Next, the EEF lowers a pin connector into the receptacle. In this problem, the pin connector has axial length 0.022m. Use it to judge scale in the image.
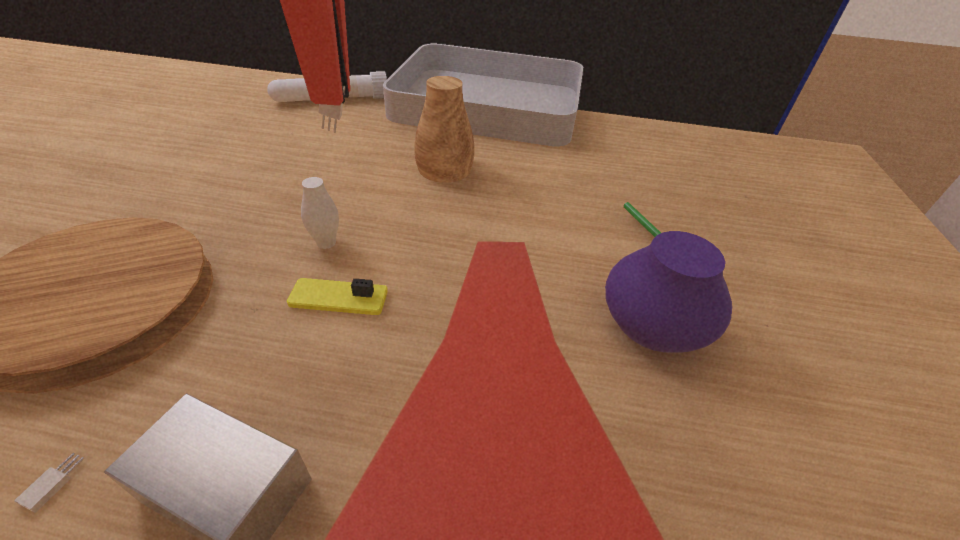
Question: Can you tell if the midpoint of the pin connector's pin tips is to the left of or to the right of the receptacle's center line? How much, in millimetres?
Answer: 2.5 mm left

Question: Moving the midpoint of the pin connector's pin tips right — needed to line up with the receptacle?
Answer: Yes

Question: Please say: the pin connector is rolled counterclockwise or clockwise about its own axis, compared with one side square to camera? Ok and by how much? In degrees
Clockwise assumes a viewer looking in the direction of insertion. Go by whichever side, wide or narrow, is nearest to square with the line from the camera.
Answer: Hard to tell from this view: somewhere between 22.0° clockwise and 10.0° counterclockwise. A closer look or another angle would help.

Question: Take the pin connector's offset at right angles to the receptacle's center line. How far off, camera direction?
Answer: 3.1 mm too far from the camera.

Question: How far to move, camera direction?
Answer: 3.1 mm toward the camera.

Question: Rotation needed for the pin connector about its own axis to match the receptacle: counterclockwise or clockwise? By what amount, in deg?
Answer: Can't tell exactly from this view: somewhere between 10.0° clockwise and 22.0° counterclockwise. A closer look or another angle would help.

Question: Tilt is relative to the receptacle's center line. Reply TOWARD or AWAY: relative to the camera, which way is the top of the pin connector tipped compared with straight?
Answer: TOWARD

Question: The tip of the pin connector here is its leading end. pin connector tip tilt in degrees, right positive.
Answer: -13.3

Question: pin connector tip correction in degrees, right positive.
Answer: 13.3
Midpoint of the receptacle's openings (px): (361, 282)
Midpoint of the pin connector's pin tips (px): (328, 130)
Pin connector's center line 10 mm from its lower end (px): (330, 110)
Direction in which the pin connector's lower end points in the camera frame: [-0.32, 0.62, 0.71]
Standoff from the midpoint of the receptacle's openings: 90.4 mm
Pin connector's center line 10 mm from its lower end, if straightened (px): (324, 107)
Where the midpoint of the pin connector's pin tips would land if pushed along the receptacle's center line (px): (356, 279)
